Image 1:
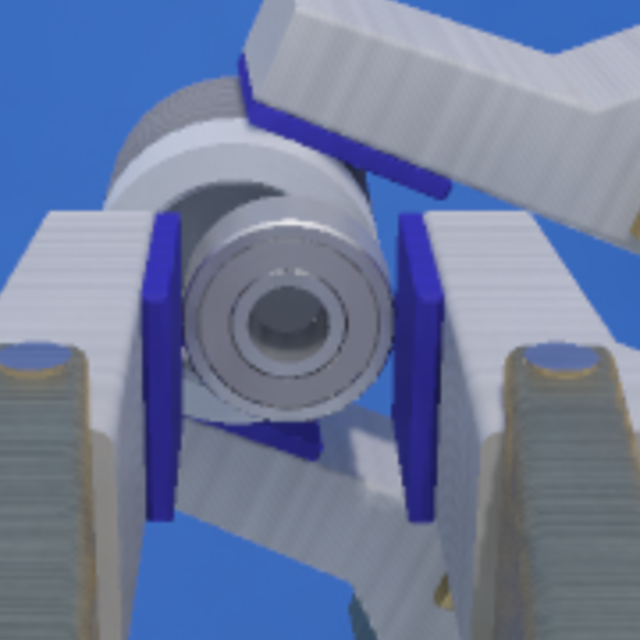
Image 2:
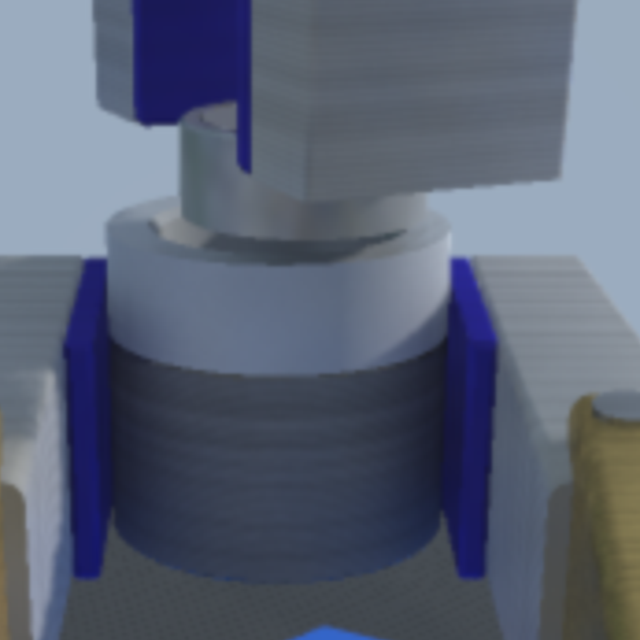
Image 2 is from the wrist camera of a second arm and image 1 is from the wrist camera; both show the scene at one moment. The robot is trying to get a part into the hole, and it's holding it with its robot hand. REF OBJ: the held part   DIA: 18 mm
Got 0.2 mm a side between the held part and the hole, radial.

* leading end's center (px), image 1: (287, 295)
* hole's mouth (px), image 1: (235, 287)
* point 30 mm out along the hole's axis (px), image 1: (228, 434)
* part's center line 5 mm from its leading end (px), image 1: (288, 316)
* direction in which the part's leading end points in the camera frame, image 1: [0.00, -0.38, 0.92]
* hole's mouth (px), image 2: (278, 223)
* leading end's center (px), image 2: (303, 211)
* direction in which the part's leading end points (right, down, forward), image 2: [0.00, 0.95, 0.31]
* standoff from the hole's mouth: 1.8 mm
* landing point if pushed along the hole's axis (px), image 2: (303, 236)
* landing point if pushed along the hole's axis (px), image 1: (287, 287)
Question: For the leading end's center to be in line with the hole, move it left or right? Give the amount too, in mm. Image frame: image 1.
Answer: left, 4.6 mm
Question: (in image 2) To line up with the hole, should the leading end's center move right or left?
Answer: left
